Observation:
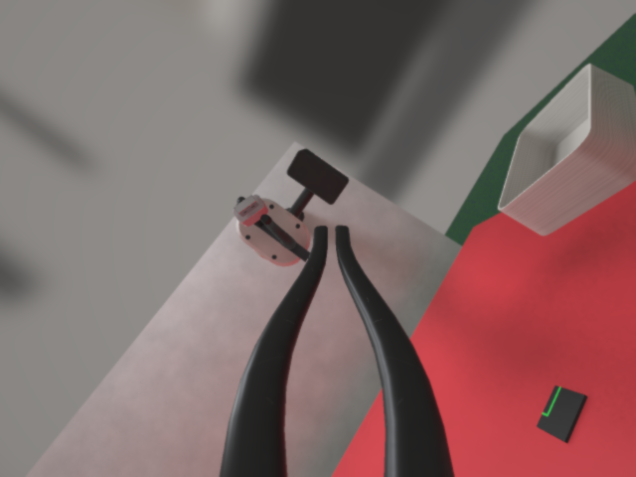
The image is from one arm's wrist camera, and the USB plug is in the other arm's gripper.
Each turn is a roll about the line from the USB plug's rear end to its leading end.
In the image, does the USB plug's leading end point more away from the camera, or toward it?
toward
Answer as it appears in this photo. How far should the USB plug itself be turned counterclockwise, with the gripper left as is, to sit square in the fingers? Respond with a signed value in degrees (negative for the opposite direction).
16
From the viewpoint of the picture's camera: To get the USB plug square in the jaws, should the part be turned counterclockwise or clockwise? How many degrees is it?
counterclockwise, 16 degrees
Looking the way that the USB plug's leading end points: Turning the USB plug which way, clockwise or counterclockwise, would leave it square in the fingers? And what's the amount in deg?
clockwise, 16 degrees
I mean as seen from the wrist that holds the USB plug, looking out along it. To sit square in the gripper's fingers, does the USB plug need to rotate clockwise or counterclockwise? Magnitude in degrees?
clockwise, 16 degrees
